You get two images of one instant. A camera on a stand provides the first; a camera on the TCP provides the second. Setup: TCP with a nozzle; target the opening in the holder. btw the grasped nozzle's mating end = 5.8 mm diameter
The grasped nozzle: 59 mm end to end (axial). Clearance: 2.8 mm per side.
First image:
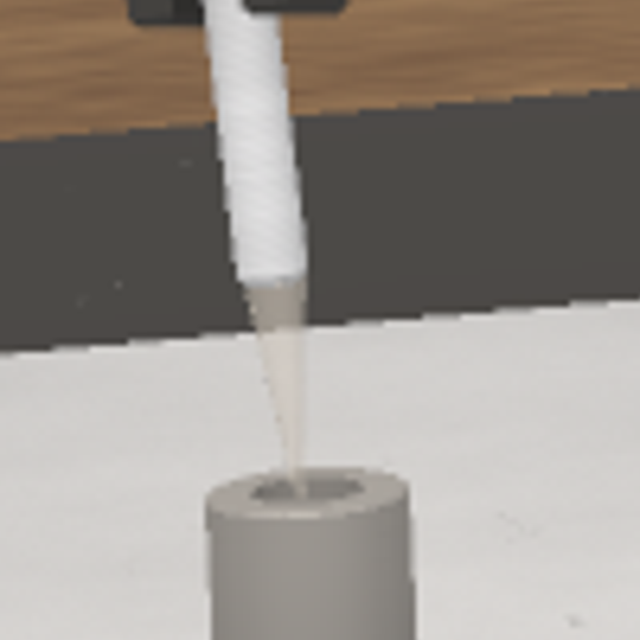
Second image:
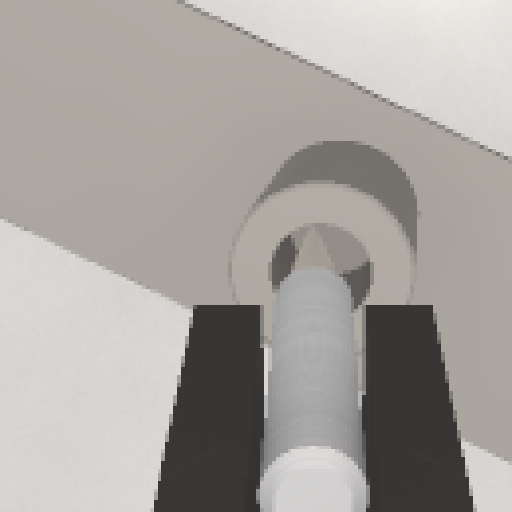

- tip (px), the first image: (299, 494)
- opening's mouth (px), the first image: (307, 490)
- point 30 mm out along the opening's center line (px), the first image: (291, 196)
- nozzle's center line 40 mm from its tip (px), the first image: (250, 96)
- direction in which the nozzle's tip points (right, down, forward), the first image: [0.12, 0.99, 0.02]
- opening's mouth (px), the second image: (321, 273)
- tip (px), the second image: (313, 232)
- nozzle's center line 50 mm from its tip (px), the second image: (313, 439)
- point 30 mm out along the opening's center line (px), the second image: (290, 362)
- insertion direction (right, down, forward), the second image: [0.09, -0.20, 0.98]
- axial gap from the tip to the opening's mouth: 0.7 mm
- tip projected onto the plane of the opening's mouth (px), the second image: (314, 230)
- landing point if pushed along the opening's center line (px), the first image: (300, 501)

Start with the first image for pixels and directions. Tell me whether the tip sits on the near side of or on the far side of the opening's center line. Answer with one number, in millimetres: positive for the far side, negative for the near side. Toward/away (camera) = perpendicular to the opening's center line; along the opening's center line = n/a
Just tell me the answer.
-4.8

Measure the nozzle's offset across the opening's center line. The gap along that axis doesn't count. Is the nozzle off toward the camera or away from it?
toward

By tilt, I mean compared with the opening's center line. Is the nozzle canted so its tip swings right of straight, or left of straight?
Right

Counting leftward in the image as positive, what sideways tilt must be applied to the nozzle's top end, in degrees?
-4°

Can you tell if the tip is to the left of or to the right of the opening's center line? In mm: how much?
left, 0.7 mm

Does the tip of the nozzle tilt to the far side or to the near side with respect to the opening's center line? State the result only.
near side

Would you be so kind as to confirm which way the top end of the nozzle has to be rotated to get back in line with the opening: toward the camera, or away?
Toward
